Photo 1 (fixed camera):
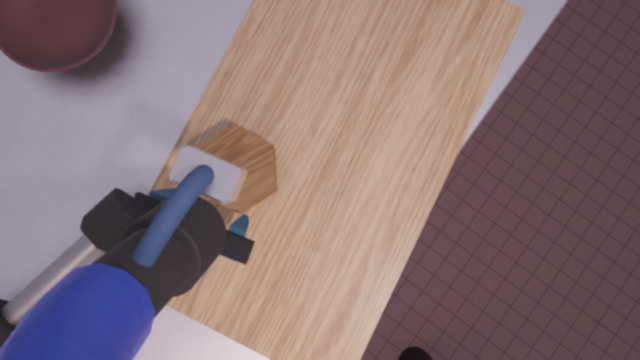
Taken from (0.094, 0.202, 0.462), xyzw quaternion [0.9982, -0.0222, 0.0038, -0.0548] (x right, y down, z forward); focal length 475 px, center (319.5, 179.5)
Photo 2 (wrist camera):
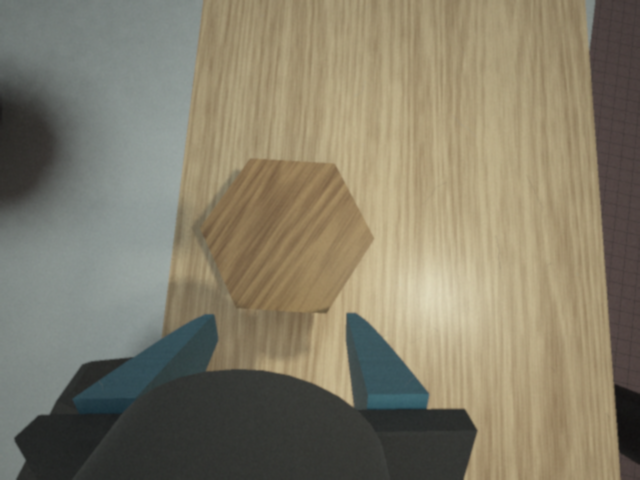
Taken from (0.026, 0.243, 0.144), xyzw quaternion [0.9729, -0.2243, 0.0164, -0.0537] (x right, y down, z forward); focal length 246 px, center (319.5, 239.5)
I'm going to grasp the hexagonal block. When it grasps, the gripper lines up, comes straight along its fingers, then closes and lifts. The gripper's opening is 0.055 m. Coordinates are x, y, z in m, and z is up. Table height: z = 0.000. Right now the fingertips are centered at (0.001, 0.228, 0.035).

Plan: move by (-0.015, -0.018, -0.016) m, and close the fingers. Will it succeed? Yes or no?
No

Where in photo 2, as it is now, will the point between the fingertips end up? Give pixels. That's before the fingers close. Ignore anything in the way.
(274, 367)

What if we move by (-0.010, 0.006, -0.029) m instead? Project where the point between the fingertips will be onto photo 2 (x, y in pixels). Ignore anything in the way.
(267, 310)

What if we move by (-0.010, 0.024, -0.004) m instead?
(239, 284)

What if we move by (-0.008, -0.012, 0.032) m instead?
(255, 402)

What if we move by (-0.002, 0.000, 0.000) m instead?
(278, 327)
